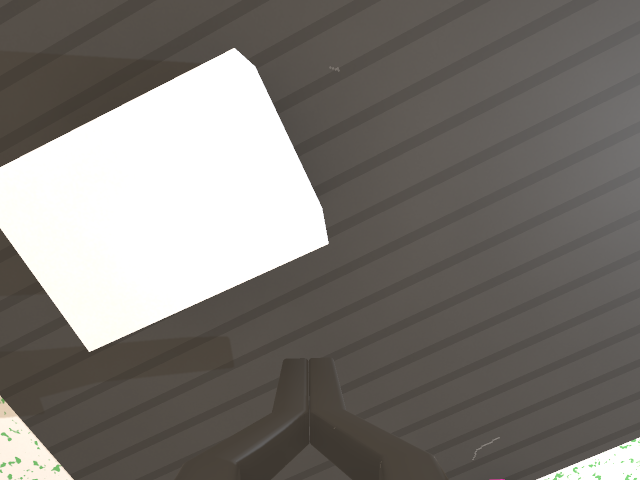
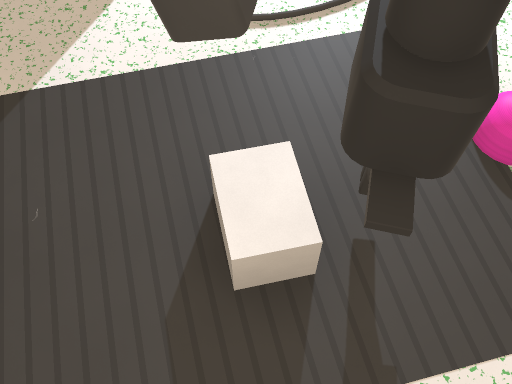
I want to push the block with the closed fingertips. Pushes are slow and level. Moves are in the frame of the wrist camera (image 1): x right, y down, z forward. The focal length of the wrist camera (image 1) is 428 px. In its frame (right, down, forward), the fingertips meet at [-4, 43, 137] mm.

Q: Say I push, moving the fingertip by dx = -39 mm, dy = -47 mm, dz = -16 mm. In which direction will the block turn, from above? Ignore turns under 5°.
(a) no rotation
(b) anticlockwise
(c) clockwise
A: c

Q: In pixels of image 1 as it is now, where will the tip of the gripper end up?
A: [170, 227]

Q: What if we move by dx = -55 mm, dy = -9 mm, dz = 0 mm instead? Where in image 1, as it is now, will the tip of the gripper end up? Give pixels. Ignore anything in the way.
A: [136, 348]

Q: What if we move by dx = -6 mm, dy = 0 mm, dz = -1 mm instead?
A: [289, 374]
